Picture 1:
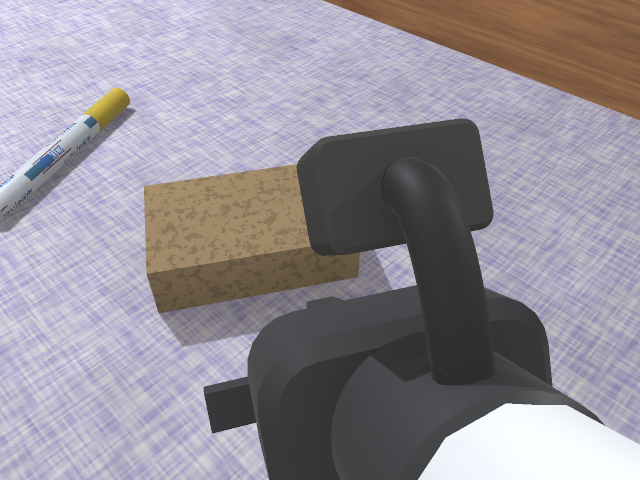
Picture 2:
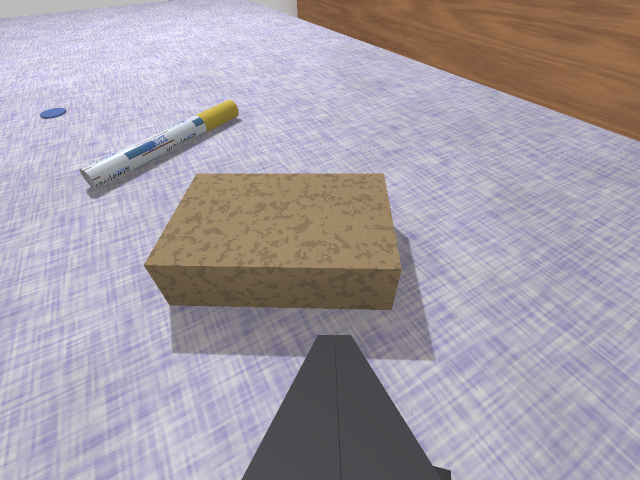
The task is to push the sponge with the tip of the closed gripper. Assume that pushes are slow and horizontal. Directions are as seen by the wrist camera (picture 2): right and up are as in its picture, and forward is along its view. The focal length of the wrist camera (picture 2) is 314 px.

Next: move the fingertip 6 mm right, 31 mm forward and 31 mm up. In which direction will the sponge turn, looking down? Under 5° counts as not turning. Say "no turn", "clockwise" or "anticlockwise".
anticlockwise

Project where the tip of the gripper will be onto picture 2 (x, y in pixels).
(342, 264)
